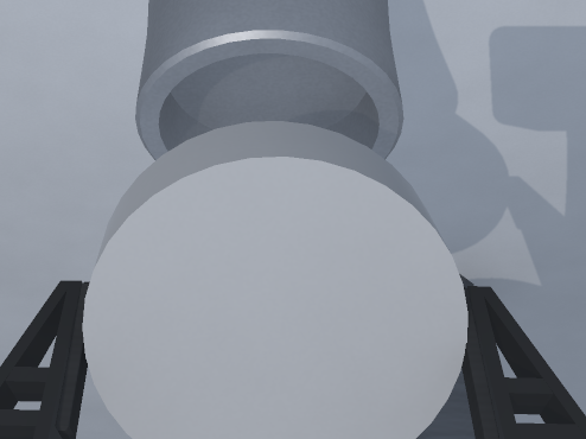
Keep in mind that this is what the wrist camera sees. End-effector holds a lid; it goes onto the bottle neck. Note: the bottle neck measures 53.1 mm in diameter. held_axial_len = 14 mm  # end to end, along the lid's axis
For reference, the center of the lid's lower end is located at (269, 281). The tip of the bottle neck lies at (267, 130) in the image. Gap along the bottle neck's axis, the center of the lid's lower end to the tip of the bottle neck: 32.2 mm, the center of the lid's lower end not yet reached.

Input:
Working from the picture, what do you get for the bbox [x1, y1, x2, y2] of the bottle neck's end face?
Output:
[140, 38, 398, 202]
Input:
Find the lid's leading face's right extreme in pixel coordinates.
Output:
(440, 278)
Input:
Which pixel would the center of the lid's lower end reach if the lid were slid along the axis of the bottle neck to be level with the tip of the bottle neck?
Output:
(267, 129)
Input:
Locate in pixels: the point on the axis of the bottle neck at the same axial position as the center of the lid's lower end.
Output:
(269, 281)
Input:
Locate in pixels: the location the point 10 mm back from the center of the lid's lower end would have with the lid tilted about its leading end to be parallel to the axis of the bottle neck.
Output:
(269, 340)
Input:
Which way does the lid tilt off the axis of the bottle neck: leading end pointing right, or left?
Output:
Left
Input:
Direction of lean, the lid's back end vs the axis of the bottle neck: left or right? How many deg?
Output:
3 degrees right
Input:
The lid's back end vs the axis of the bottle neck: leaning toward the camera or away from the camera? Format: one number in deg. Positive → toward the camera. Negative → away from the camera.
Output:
29
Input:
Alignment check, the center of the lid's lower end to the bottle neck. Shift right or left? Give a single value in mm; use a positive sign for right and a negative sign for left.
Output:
0.0
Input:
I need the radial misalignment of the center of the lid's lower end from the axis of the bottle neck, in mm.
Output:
0.2
